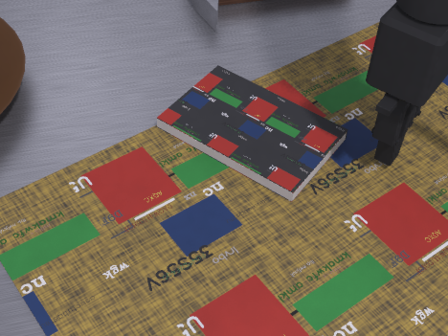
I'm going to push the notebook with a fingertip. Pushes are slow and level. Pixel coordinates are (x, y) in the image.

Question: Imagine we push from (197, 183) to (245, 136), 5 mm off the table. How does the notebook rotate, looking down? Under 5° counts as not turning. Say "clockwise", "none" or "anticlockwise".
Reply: none
